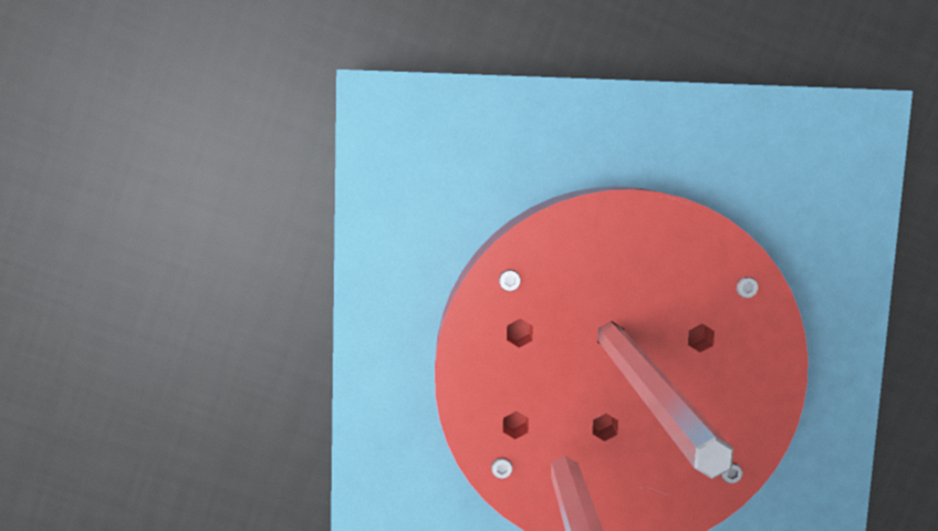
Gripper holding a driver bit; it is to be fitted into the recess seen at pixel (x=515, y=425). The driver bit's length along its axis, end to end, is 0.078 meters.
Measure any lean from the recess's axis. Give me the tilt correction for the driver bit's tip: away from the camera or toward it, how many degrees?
Toward the camera, 3°

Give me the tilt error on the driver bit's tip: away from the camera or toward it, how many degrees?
Away from the camera, 3°

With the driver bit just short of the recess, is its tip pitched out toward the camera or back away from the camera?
Back away from the camera

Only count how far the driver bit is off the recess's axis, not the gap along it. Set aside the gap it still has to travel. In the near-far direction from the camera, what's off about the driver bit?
It's too far from the camera.

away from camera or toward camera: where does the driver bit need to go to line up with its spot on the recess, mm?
toward camera, 3.1 mm

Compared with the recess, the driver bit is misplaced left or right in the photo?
Right

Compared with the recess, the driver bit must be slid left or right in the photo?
Left

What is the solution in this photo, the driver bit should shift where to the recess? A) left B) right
A
